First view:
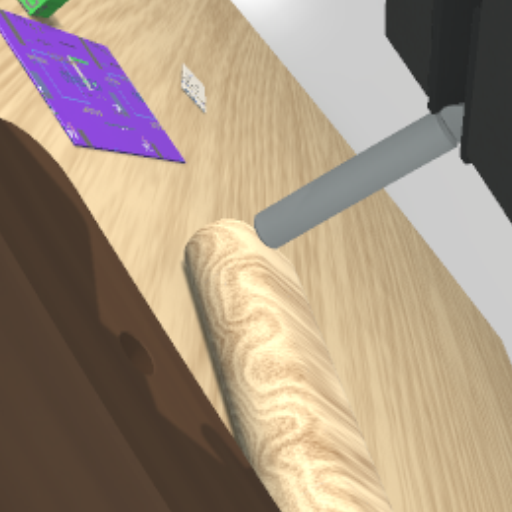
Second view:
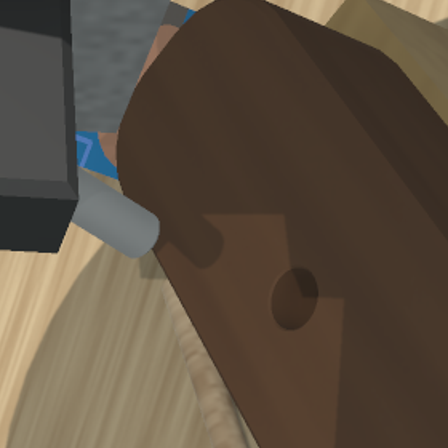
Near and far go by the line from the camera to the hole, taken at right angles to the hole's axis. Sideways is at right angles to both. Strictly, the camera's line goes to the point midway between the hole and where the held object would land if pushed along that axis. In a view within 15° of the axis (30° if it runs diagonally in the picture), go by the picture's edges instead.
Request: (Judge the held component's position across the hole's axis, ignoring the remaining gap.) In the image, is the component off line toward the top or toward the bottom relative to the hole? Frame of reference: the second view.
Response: Toward the top

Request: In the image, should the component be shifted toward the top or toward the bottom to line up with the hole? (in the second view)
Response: Toward the bottom

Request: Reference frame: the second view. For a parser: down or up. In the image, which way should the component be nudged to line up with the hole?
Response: down

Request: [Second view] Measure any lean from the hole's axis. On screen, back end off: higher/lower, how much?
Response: Higher, 11°

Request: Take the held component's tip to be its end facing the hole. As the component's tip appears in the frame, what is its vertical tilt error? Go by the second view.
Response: Tip tilted down

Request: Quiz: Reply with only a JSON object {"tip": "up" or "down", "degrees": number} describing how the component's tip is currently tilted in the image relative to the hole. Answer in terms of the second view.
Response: {"tip": "down", "degrees": 11}

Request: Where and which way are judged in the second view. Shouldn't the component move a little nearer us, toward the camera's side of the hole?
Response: No
